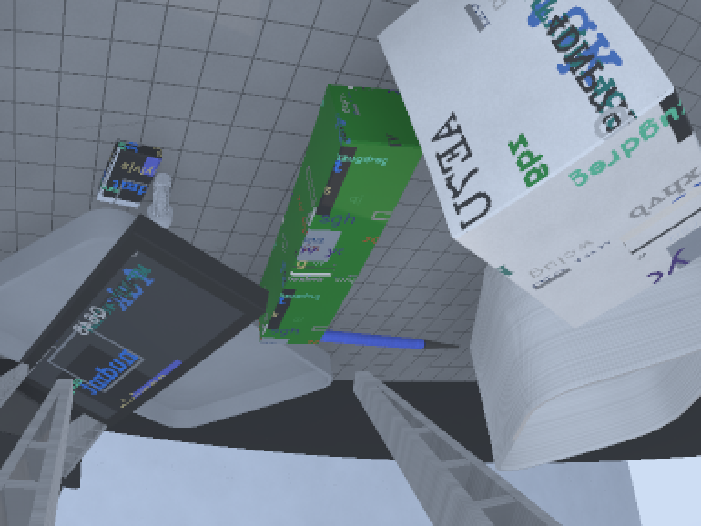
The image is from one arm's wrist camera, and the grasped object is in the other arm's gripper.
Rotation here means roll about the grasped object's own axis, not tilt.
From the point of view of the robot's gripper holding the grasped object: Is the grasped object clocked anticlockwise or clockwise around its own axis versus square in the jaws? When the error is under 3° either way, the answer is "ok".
anticlockwise
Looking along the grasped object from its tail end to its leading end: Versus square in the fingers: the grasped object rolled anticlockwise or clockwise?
anticlockwise
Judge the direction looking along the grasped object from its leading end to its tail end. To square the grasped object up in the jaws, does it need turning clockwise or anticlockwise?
anticlockwise
